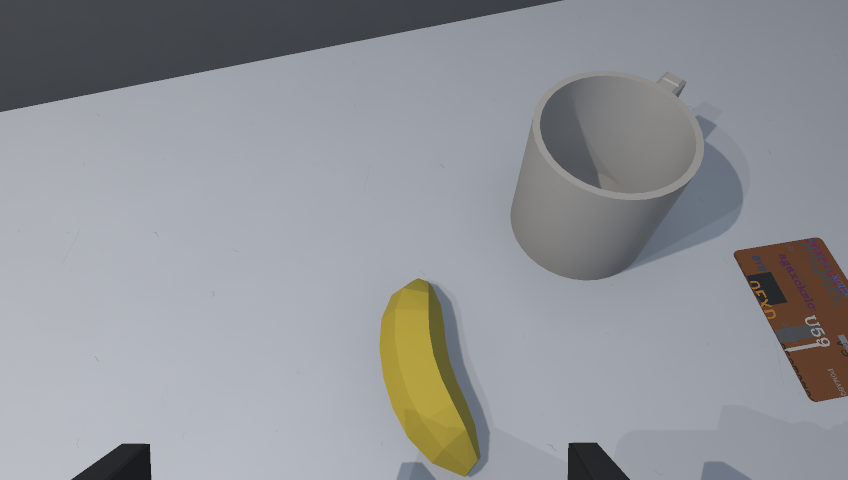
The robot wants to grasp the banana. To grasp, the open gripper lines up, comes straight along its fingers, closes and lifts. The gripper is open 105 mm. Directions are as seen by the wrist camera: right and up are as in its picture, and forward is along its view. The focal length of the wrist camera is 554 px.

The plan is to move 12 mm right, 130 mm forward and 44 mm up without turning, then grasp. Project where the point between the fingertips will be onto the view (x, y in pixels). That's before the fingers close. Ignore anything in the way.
(414, 271)

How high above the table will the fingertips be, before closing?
34 mm

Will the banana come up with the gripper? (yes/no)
no
